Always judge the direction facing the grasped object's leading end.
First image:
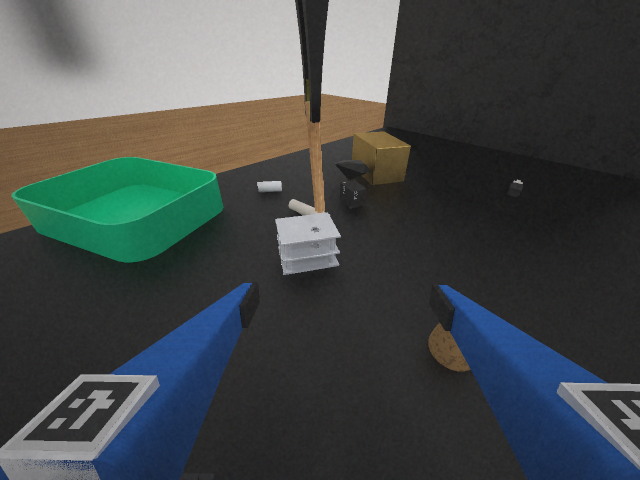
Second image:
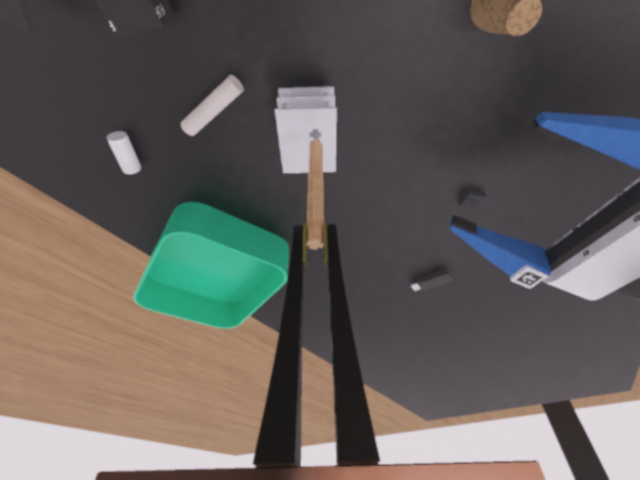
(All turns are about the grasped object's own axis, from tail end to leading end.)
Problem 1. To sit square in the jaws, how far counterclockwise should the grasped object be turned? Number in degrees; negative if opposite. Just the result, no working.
-18
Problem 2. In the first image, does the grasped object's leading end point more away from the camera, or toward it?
away
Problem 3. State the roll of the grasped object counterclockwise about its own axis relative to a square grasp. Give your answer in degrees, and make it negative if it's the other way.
18
